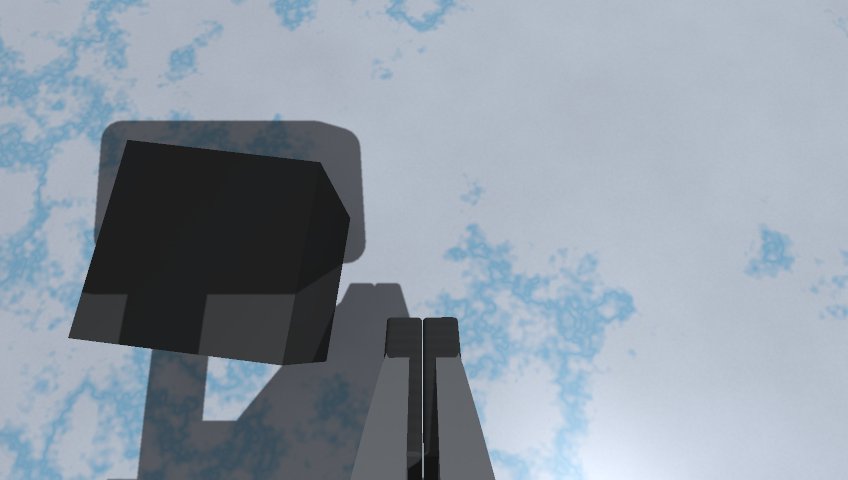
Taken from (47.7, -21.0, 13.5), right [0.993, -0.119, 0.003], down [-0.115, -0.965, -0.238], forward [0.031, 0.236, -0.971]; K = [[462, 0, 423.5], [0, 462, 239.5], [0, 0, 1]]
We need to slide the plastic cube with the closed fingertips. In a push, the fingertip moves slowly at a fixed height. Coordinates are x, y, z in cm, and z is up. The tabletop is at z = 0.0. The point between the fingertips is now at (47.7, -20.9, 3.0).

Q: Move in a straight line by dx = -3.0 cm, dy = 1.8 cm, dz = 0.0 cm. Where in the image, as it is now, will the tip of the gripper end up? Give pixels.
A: (283, 285)

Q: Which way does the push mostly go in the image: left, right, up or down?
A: left

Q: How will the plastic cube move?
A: It slides along with almost no turn.

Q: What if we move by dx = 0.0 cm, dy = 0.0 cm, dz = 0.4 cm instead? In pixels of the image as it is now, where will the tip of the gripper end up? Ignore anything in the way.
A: (422, 348)

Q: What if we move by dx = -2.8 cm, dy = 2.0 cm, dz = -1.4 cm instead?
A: (305, 284)

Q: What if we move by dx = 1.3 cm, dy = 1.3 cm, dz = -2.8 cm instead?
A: (462, 297)

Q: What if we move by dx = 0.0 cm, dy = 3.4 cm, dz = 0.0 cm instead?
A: (405, 203)
